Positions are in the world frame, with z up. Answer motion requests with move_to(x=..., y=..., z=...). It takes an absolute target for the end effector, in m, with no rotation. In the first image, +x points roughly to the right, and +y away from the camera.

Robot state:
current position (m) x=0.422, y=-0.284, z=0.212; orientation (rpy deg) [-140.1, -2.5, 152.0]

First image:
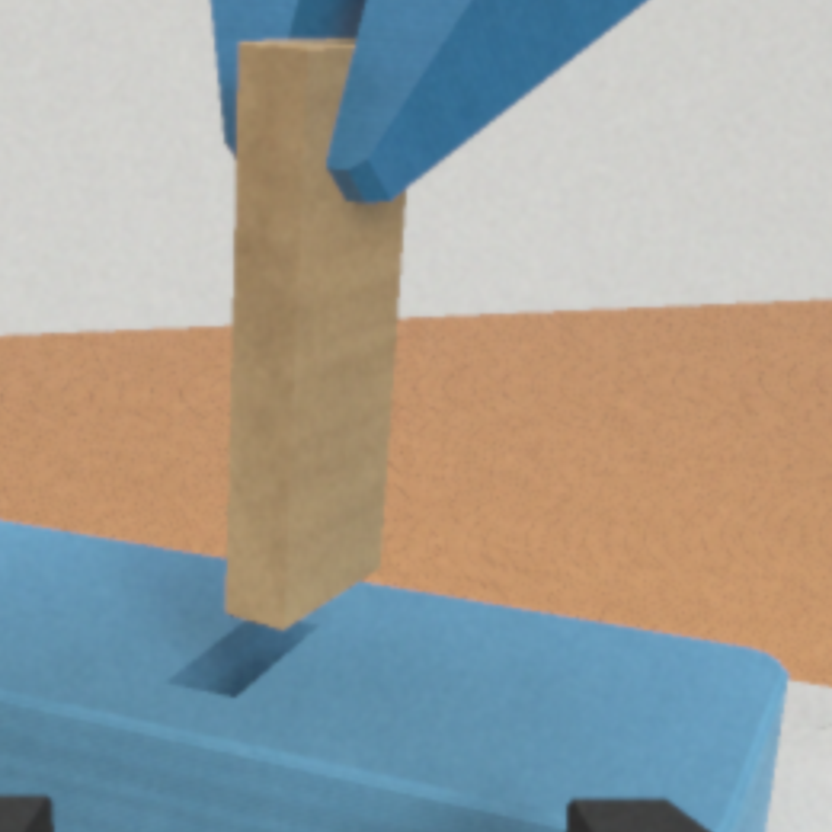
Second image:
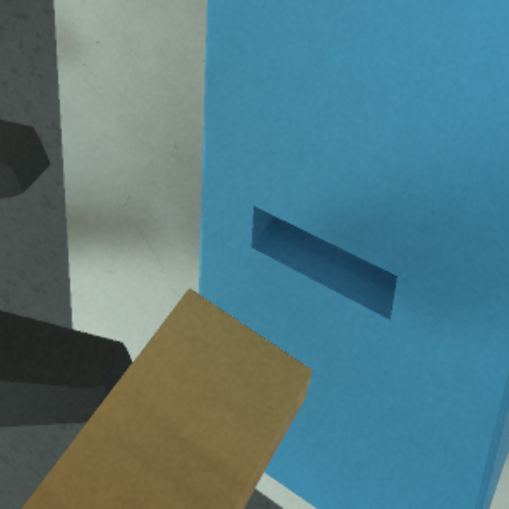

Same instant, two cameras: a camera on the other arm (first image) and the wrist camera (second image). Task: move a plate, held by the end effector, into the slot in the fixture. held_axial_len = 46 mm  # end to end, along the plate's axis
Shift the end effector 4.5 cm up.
move_to(x=0.422, y=-0.284, z=0.257)

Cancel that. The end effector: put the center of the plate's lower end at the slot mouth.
move_to(x=0.416, y=-0.276, z=0.202)
